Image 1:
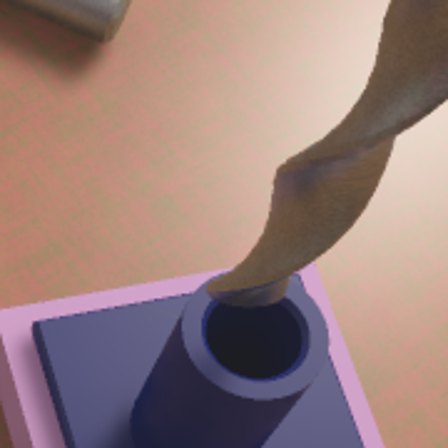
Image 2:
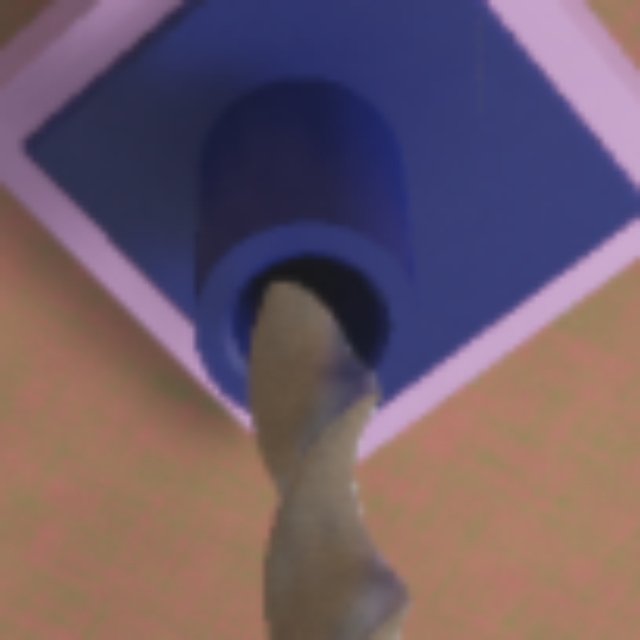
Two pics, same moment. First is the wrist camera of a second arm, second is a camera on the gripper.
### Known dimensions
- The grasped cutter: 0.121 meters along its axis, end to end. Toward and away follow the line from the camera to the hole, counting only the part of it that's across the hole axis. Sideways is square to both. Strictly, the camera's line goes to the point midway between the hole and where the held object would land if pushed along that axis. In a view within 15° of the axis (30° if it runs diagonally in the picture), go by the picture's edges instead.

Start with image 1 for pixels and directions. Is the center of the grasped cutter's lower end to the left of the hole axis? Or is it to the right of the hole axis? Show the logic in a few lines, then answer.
Leading end at (246, 290), hole at (255, 332)
Gap along the axis ≈ 8.6 mm
Pushed straight in, it lands at (227, 320)
Its miss has a component of 29.9 px to the left
Scale that way ≈ 6.87 px/mm
Offset = 29.9 / 6.87 = 4.4 mm
=> Left

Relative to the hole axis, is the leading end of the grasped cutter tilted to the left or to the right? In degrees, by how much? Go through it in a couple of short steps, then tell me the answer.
Leading end at (246, 290)
50 mm back along its center line: (423, 49)
If it were straight, that would be at (390, 50)
The difference has a component of 27.8 px to the right
At about 9.41 px/mm, that's 27.8 / 9.41 = 3.0 mm
Its back end leans asin(3.0 / 50) = 3° that way, so its leading end points to the left
=> Left, 3°

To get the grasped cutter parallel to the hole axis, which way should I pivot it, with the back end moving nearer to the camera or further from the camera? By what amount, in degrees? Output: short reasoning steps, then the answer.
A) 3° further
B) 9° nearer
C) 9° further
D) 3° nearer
Leading end at (246, 290)
50 mm back along its center line: (423, 49)
If it were straight, that would be at (390, 50)
The difference has a component of 16.7 px further from the camera
At about 7.41 px/mm, that's 16.7 / 7.41 = 2.3 mm
Its back end leans asin(2.3 / 50) = 3° that way, so its leading end points nearer to the camera
=> D
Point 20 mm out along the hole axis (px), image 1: (303, 259)
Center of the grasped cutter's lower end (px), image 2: (307, 331)
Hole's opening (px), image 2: (306, 328)
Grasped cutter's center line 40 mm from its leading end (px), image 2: (337, 600)
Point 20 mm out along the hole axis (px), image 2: (311, 436)
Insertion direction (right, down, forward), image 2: [0.01, -0.65, 0.76]
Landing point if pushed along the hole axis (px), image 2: (305, 286)
